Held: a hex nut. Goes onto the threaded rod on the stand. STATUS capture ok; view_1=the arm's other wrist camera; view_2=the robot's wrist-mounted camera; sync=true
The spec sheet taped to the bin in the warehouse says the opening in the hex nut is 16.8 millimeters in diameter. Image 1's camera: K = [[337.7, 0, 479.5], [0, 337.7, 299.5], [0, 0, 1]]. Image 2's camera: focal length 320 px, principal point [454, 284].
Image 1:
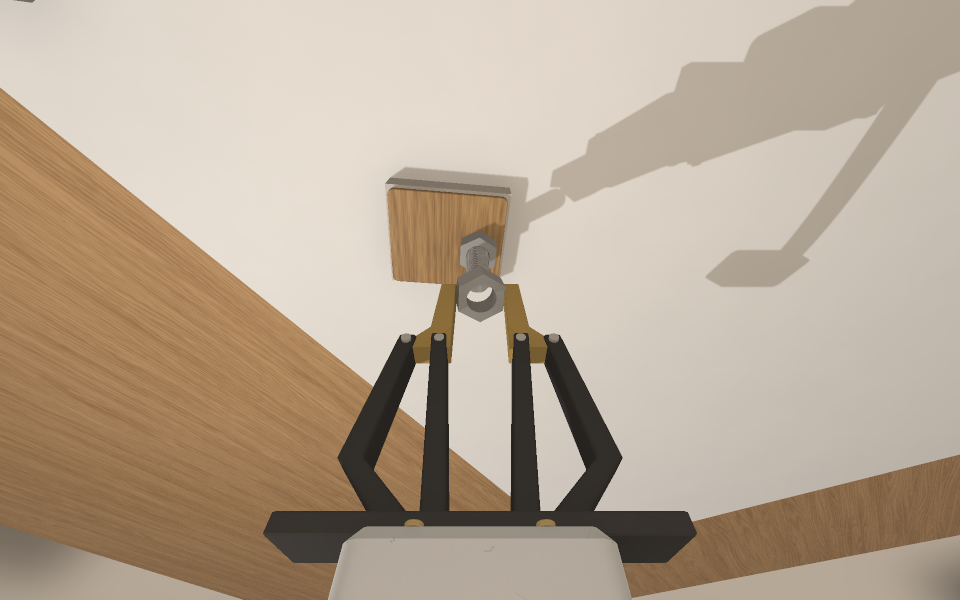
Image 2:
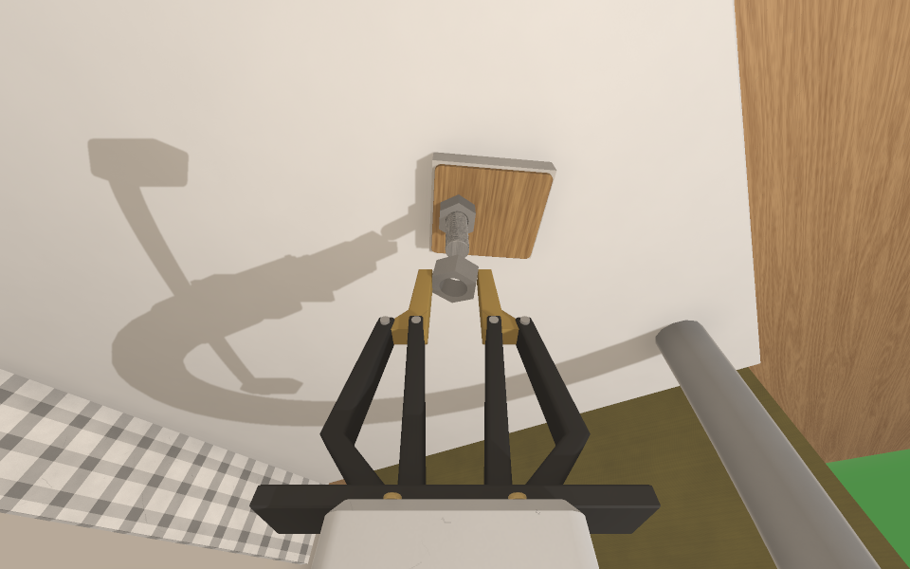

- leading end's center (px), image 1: [478, 289]
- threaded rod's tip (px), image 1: [477, 282]
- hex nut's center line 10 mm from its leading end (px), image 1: [480, 296]
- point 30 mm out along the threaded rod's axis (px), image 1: [477, 310]
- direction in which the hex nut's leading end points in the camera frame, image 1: [-0.15, -0.44, 0.89]
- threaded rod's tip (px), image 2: [457, 250]
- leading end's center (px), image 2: [456, 271]
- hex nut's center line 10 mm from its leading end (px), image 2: [454, 283]
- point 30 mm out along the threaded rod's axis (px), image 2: [457, 281]
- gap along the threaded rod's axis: 14.8 mm
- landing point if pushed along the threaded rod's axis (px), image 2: [456, 256]
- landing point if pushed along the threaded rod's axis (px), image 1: [478, 276]

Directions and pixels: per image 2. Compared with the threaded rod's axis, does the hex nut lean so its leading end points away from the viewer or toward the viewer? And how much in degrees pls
8° toward

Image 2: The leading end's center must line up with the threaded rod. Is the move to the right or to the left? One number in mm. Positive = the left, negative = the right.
-0.4

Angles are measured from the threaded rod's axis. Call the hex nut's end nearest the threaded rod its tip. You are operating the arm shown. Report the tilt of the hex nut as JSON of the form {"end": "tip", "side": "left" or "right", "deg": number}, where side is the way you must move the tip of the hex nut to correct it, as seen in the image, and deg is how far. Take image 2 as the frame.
{"end": "tip", "side": "left", "deg": 9}

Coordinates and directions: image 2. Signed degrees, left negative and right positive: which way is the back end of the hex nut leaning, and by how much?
-9°

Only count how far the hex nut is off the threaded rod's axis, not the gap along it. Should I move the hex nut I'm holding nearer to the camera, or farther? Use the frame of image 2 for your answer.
I should move it nearer.

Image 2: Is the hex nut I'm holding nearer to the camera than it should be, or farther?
It's farther than it should be.
